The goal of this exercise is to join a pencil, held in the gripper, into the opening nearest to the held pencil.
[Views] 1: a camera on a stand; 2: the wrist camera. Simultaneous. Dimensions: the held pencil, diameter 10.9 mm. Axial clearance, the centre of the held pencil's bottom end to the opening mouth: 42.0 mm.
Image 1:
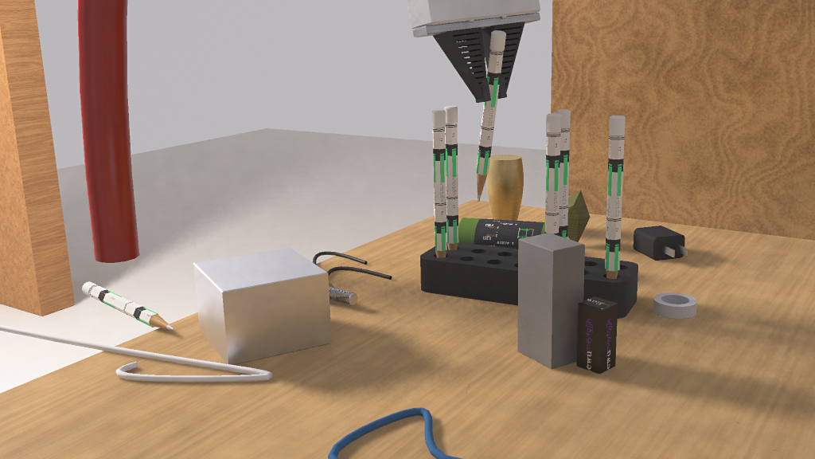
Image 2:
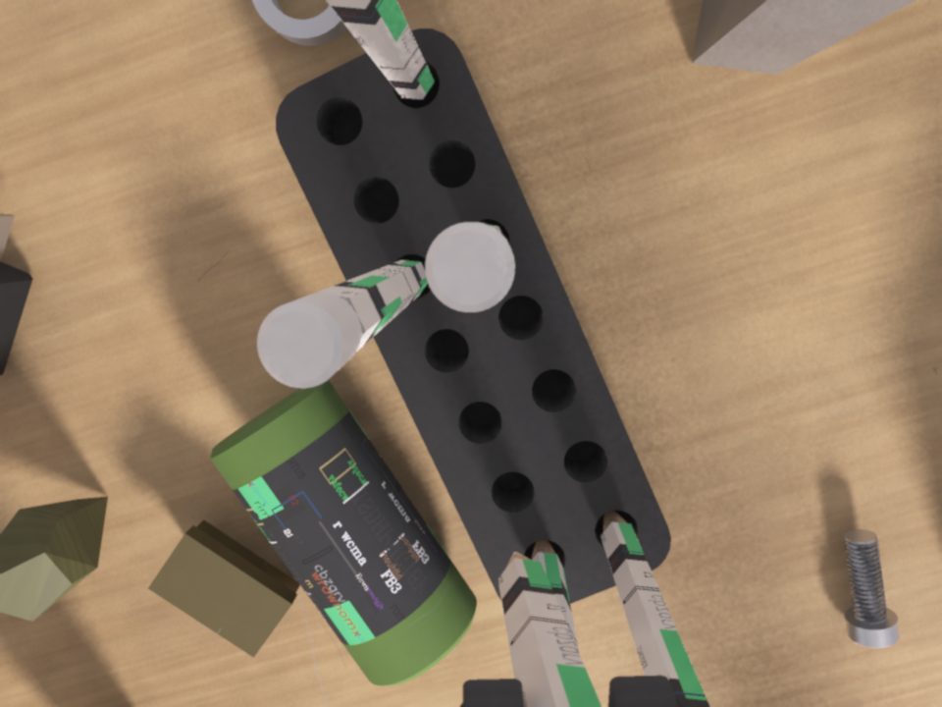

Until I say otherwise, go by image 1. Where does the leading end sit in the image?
(478, 201)
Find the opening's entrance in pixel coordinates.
(478, 251)
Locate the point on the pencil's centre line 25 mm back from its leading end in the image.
(482, 173)
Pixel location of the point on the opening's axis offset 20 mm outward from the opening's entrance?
(478, 227)
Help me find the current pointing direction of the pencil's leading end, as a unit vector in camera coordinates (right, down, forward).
[-0.07, 0.90, 0.44]
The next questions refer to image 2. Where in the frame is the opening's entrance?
(512, 492)
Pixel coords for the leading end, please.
(515, 553)
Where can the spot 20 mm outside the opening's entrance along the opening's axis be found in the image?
(514, 519)
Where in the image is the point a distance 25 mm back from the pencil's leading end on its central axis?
(524, 582)
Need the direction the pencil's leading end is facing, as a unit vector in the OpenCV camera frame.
[-0.01, 0.04, 1.00]
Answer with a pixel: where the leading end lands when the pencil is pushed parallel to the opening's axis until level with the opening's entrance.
(512, 490)
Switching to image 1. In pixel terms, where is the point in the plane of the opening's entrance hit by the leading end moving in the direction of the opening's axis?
(478, 251)
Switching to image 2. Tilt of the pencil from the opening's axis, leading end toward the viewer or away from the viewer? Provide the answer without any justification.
away
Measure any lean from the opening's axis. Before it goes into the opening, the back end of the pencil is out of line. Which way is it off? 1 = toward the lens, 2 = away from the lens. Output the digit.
1
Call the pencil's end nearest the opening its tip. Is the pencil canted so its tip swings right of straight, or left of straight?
Left
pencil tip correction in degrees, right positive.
3
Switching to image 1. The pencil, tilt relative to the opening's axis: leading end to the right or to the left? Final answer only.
left
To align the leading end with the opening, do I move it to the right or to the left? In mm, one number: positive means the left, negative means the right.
0.4
